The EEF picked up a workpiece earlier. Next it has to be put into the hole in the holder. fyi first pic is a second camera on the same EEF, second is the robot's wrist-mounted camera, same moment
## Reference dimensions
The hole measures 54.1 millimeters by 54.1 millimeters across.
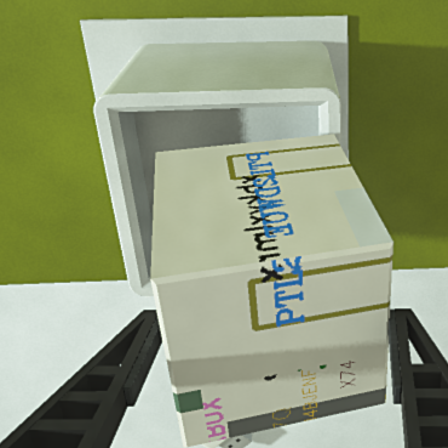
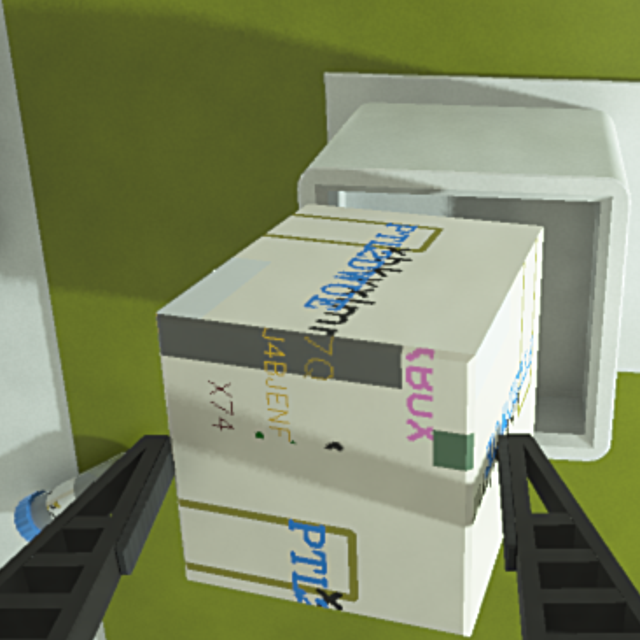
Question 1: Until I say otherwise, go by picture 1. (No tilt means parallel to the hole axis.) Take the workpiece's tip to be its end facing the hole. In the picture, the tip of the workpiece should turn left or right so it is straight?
right
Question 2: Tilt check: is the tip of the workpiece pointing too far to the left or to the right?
left
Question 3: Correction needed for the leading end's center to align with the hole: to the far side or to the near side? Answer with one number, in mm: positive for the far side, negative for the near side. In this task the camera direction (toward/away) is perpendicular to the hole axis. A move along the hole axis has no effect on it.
-1.1
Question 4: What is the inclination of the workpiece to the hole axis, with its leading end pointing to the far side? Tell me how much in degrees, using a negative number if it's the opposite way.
-0.9
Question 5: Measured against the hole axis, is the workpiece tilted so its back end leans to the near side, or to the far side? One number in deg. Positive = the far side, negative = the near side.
+0.9
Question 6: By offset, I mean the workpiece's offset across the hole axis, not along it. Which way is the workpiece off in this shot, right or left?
It's off to the right.
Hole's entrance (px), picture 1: (229, 199)
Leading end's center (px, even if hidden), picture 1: (254, 215)
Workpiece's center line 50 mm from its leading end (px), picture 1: (281, 337)
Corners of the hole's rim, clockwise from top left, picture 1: (116, 114), (321, 107), (325, 270), (147, 282)
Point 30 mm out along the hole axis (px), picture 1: (220, 257)
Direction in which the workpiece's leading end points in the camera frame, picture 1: [-0.28, -0.47, 0.84]
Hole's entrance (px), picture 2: (460, 323)
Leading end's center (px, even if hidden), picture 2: (423, 324)
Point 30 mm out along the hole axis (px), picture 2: (444, 403)
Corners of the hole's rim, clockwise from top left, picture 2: (325, 194), (601, 205), (584, 440), (338, 425)
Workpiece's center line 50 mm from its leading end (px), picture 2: (326, 464)
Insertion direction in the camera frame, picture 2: [0.09, -0.39, 0.92]
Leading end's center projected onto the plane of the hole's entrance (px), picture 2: (427, 310)
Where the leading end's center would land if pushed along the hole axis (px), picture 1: (254, 205)
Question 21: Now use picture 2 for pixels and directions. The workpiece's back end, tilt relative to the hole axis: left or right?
Left
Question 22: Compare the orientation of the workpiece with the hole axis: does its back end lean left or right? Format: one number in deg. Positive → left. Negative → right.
+9.1
